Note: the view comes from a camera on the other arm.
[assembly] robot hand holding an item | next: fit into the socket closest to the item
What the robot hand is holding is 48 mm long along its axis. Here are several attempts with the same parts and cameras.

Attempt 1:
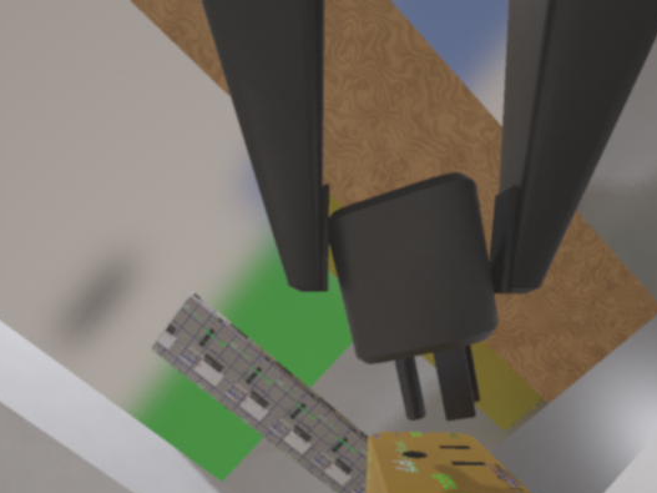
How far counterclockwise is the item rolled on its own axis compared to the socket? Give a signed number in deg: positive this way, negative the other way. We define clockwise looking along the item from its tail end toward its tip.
-20
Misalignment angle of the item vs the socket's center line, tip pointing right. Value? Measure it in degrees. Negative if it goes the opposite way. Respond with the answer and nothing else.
+15

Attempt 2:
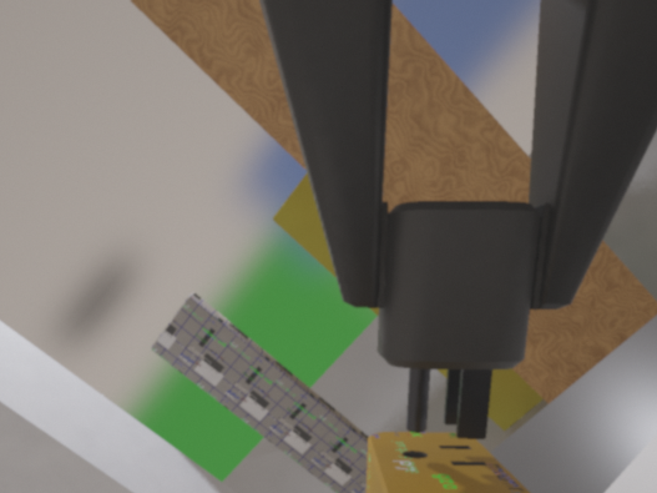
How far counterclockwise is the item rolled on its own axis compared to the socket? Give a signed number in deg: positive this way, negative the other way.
0
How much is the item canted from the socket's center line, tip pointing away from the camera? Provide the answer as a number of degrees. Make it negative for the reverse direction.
0
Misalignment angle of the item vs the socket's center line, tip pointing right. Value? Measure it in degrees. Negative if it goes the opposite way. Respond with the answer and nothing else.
0
